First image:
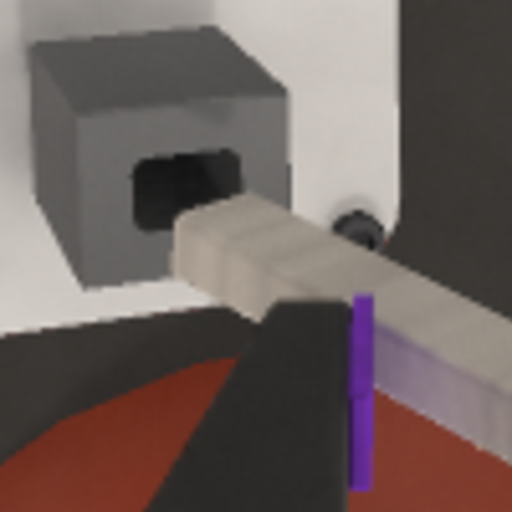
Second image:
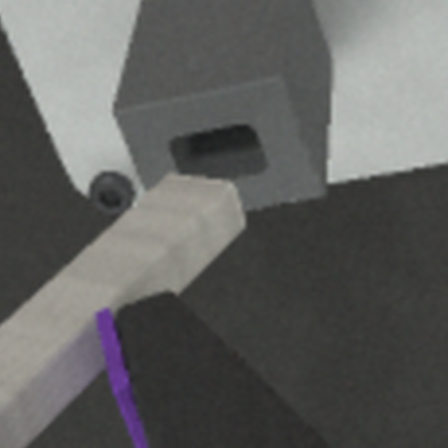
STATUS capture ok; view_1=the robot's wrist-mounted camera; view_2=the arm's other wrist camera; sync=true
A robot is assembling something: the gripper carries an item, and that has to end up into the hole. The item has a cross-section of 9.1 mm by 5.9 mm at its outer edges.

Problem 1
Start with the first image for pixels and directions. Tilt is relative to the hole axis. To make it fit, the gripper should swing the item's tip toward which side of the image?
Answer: Right
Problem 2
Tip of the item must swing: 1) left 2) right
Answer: 2
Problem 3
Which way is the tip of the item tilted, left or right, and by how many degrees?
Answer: Left, 26 degrees
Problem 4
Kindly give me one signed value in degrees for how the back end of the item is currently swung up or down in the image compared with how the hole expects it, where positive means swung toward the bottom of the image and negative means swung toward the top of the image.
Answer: +6°
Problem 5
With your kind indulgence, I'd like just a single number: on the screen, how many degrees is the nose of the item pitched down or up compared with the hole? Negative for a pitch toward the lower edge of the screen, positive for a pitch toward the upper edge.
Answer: +6°
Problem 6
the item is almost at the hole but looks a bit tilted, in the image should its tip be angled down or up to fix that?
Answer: its tip should be angled down.
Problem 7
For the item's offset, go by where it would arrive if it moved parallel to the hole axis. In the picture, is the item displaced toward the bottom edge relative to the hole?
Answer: Yes
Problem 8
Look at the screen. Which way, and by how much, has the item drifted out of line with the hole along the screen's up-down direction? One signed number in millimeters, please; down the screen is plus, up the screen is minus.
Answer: +1.0 mm
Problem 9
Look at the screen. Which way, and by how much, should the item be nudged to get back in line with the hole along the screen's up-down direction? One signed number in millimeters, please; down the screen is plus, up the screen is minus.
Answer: -1.0 mm
